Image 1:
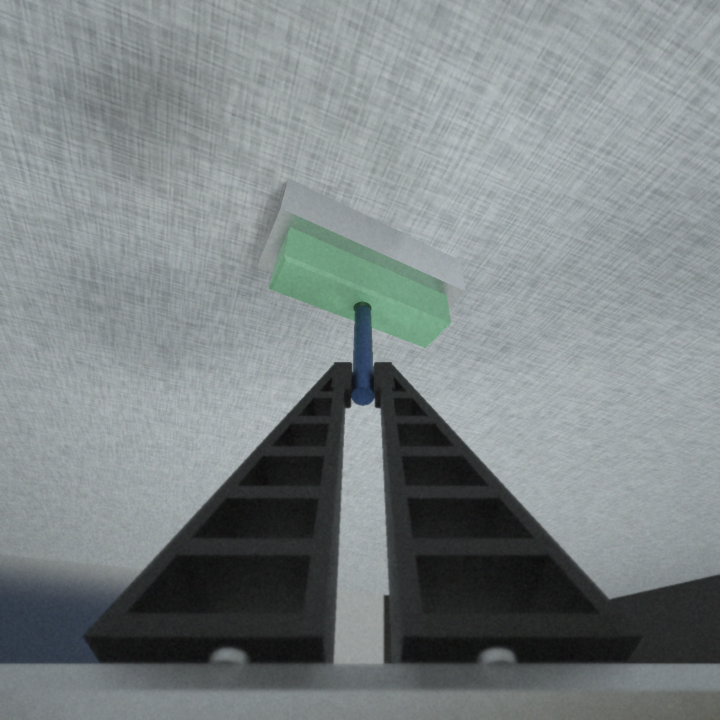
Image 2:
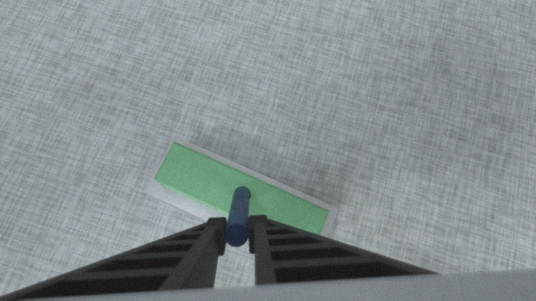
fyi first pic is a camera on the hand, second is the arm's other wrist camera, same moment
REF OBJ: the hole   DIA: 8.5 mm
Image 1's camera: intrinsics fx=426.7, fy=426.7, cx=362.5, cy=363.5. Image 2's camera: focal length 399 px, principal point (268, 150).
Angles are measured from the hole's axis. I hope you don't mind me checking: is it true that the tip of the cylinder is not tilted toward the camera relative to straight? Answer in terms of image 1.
Yes

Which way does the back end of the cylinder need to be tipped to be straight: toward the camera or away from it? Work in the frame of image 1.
The back end needs to be tipped away from the camera.
